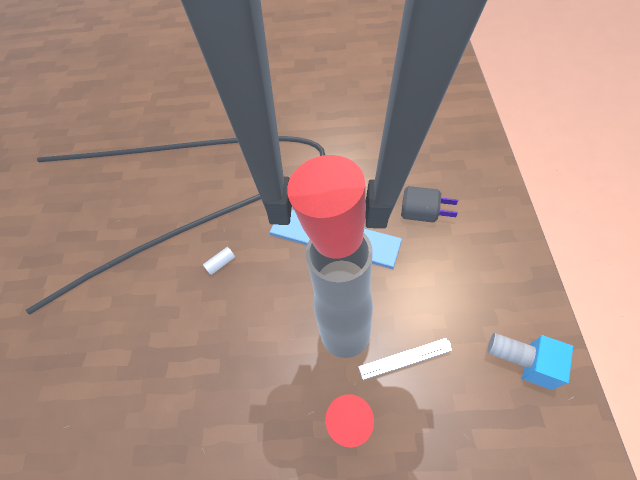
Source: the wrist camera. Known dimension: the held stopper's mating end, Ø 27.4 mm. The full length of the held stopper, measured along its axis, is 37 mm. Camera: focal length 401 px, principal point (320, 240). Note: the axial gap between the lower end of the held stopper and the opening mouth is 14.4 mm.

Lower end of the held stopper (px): (337, 235)
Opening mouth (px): (338, 251)
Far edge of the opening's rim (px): (337, 226)
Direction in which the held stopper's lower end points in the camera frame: [0.16, 0.50, 0.85]
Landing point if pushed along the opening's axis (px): (339, 251)

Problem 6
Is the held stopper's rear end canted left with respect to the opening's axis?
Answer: Yes

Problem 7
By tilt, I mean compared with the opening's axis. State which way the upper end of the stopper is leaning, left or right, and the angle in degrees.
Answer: Left, 5 degrees

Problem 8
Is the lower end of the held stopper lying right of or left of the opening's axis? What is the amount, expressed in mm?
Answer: 0.0 mm

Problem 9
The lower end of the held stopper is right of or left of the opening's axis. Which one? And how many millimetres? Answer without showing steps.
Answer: 0.0 mm

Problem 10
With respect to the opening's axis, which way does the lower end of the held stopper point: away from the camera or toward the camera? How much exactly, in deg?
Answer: 0 degrees

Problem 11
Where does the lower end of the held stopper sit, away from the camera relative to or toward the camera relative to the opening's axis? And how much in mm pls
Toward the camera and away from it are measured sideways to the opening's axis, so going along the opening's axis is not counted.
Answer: Away, 0.2 mm

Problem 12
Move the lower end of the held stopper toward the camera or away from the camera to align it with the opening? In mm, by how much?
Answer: Toward, 0.2 mm
